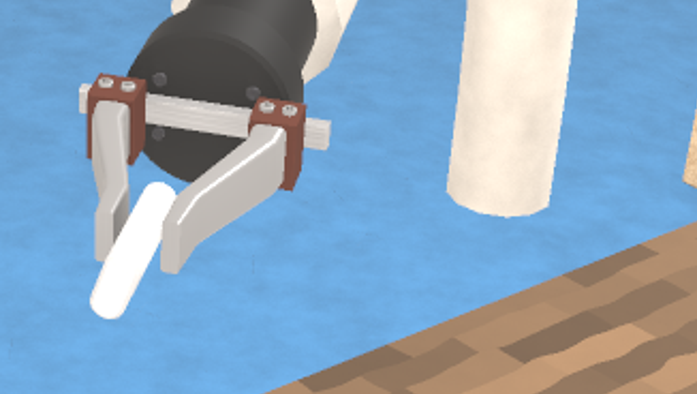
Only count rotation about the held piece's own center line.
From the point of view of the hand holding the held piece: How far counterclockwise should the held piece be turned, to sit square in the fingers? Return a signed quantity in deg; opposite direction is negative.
-18.1
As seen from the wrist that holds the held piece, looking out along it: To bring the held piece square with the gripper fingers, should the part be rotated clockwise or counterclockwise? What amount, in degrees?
clockwise, 18.1°
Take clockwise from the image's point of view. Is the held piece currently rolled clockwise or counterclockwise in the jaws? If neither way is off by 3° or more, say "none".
clockwise
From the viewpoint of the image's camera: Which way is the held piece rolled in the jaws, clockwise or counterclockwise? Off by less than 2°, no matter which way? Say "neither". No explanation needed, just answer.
clockwise
